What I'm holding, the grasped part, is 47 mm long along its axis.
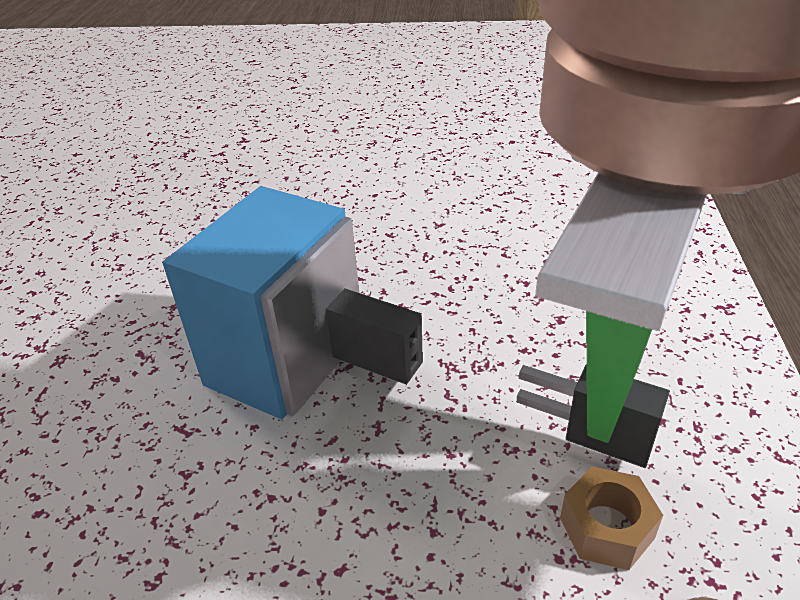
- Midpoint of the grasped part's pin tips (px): x=519, y=383
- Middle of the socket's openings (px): x=414, y=349
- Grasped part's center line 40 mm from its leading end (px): x=636, y=422
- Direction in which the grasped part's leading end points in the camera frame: [-0.89, -0.27, 0.37]
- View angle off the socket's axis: 69°
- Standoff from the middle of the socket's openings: 4.15 cm
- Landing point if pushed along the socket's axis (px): x=413, y=346
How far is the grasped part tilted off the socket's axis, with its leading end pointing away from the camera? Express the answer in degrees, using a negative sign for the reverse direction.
-1
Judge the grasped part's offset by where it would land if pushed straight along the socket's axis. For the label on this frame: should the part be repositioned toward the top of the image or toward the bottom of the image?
Bottom
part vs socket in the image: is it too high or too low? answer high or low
high
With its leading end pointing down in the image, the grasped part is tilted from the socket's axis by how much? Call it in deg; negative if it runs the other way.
+1
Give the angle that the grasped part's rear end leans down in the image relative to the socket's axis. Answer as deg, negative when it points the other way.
-1
